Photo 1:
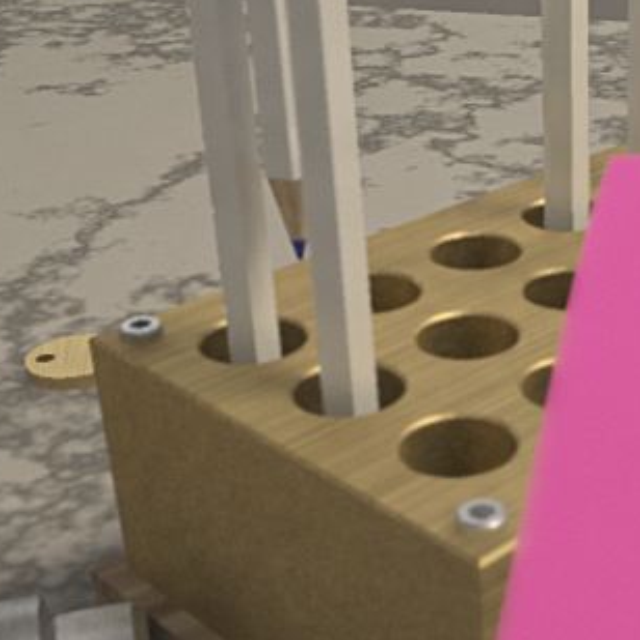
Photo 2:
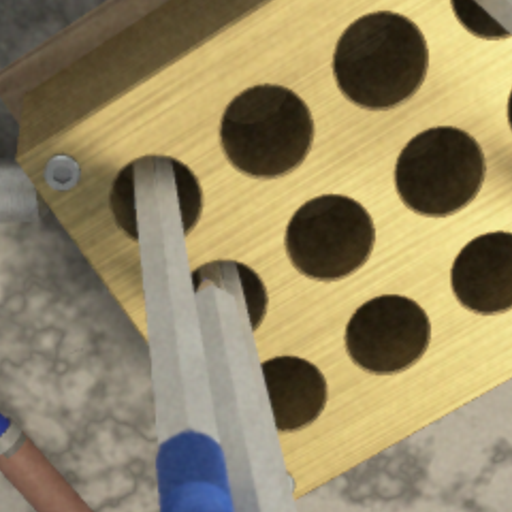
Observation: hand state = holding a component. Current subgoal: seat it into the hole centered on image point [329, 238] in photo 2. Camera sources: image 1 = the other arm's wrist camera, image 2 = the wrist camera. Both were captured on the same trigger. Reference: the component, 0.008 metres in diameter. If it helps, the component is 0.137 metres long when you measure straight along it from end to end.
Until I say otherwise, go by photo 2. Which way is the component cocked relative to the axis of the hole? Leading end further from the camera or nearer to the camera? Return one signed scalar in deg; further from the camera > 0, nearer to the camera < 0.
1.4
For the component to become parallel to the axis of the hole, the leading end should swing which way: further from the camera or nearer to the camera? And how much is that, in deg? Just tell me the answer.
nearer, 1.4 deg
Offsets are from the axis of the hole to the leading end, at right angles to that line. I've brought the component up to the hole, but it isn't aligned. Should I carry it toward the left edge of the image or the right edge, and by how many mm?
The right edge, 22.1 mm
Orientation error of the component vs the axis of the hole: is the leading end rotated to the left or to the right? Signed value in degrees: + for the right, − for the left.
-0.4
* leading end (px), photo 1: (300,258)
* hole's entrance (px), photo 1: (467,334)
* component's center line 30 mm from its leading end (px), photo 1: (278,43)
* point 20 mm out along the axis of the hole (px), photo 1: (461,208)
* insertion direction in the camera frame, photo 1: [-0.01, 0.90, 0.44]
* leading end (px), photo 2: (205,280)
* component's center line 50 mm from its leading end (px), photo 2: (232,410)
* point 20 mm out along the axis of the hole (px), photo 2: (347,281)
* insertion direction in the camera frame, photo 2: [-0.12, -0.53, 0.84]
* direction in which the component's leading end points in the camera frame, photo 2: [-0.12, -0.51, 0.85]
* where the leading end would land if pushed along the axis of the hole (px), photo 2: (199,246)
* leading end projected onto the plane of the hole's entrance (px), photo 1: (310,357)
